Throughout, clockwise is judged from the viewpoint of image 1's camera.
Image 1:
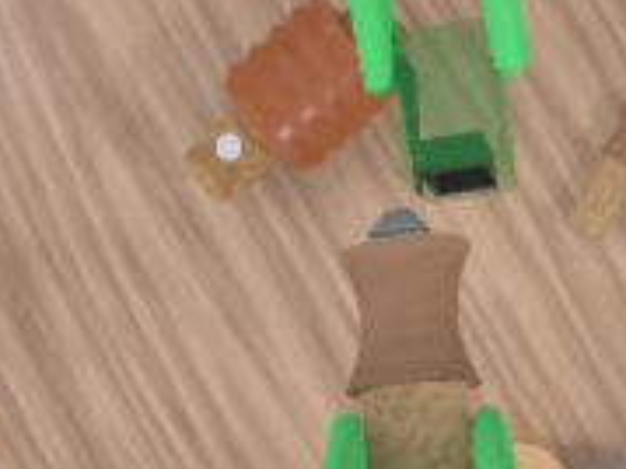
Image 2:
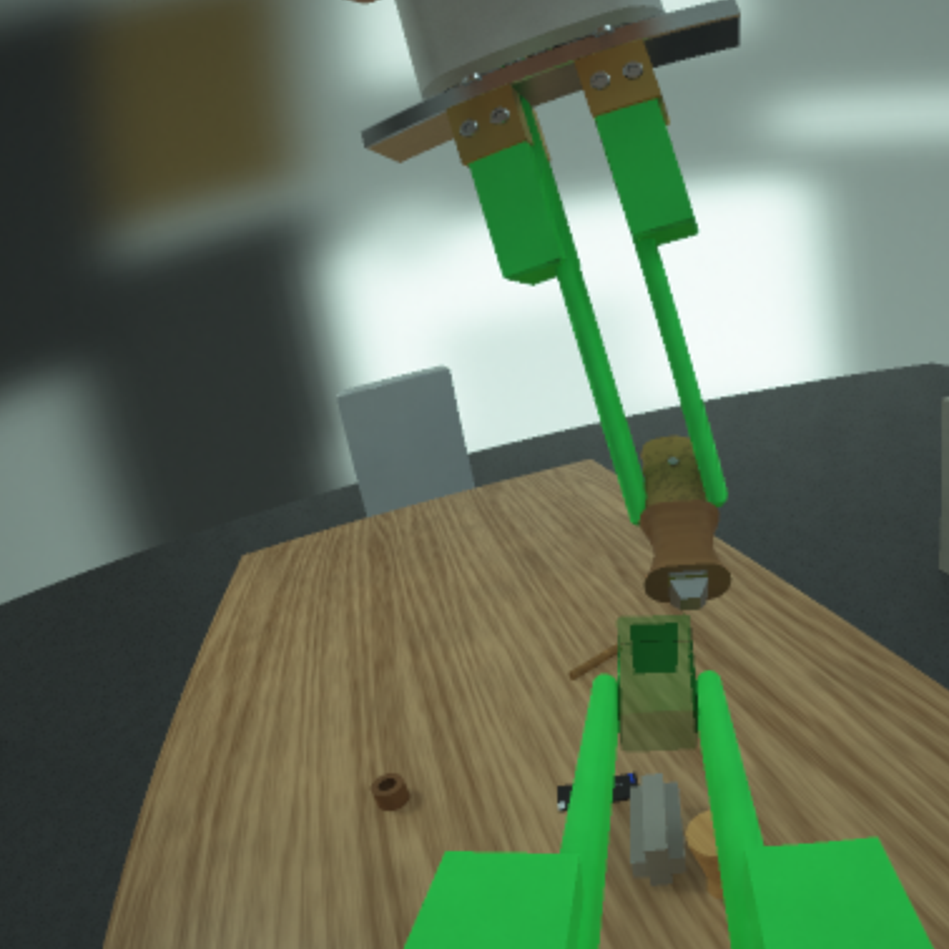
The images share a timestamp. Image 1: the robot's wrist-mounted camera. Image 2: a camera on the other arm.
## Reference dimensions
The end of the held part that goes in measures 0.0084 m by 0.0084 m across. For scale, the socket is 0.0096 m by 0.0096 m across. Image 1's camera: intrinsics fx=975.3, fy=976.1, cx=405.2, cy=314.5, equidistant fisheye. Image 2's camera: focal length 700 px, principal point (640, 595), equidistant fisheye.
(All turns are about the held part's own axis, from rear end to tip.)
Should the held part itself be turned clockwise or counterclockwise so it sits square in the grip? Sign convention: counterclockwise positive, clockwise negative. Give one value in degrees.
-15
